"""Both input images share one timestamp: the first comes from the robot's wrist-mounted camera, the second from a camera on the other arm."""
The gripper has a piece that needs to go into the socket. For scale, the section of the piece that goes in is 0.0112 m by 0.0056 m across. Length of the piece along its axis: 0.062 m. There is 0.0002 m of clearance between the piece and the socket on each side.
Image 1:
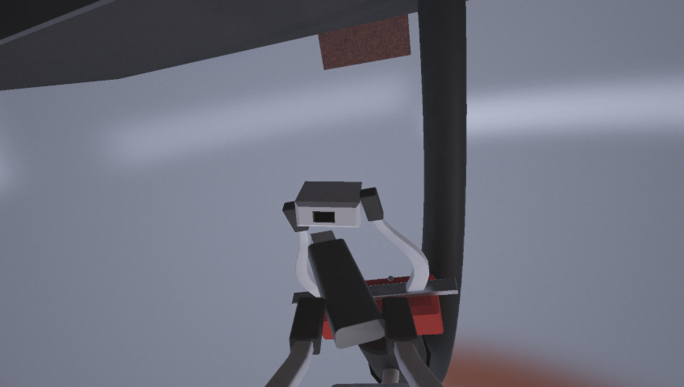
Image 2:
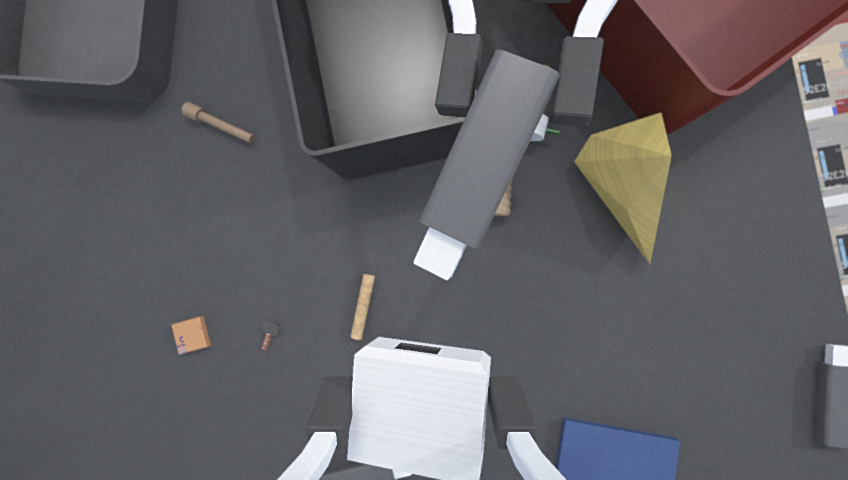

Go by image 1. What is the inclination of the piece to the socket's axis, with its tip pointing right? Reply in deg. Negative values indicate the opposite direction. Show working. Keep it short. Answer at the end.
Tip at (321,236)
50 mm back along its center line: (350,308)
If it were straight, that would be at (301,307)
The difference has a component of 48.3 px right
At about 2.66 px/mm, that's 48.3 / 2.66 = 18.2 mm
Its tail end leans asin(18.2 / 50) = 21° that way, so its tip points left
So: -21
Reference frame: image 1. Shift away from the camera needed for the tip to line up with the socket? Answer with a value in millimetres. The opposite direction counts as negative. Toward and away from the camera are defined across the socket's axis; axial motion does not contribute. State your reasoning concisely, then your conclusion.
Image 1: tip at (321,236), socket at (323,217)
Image 2: tip at (432,270), socket at (418,348)
Let g be the gap along the axis, d the offset away from image 1's camera, and s the offset to the right in image 1
s ≈ 1.7 mm
In image 1 it looks 9.7 mm out along the axis: 0.5 g + 0.87 d - 0.01 s = 9.7
In image 2 it looks 22.4 mm out along the axis: 0.96 g - 0.24 d - 0.13 s = 22.4
Solving: g = 23.0 mm, d = -2.1 mm
So: 2.1
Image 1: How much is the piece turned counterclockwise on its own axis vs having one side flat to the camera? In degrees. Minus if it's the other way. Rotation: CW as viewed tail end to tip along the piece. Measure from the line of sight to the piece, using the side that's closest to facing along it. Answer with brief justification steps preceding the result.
Across its tip, its midline runs from (310,238) to (331,234)
Square to the camera, that would run from (311,240) to (331,232)
So it's rolled about 15° clockwise
So: -15
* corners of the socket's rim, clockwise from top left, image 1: (313,212), (333,212), (333,221), (314,221)
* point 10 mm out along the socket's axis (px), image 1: (321,225)
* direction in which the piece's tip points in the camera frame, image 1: [-0.27, -0.45, 0.85]
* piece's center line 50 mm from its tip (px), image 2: (507,108)
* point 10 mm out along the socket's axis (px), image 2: (420,314)
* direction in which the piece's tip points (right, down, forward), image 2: [-0.41, 0.90, 0.16]
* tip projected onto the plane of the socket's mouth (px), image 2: (426,347)
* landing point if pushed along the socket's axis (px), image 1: (327,214)
